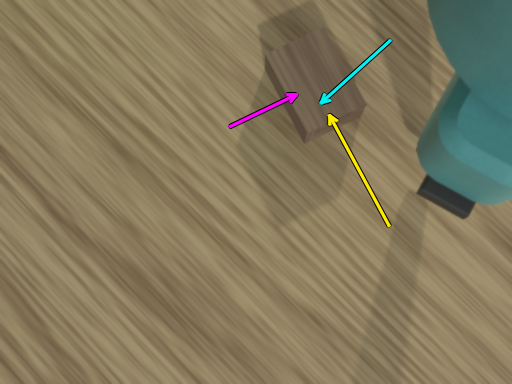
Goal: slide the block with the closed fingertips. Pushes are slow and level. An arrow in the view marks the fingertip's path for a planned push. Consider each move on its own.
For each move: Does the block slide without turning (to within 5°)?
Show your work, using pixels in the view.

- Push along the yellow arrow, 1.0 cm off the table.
Center of mass: [313, 86]
Path: [389, 225] to [329, 115]
The line of the push goes through the center of mass.
That leaves almost no lever to turn it.
Answer: Yes

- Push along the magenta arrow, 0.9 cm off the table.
Center of mass: [313, 86]
Path: [230, 126] to [296, 94]
The line of the push goes through the center of mass.
That leaves almost no lever to turn it.
Answer: Yes
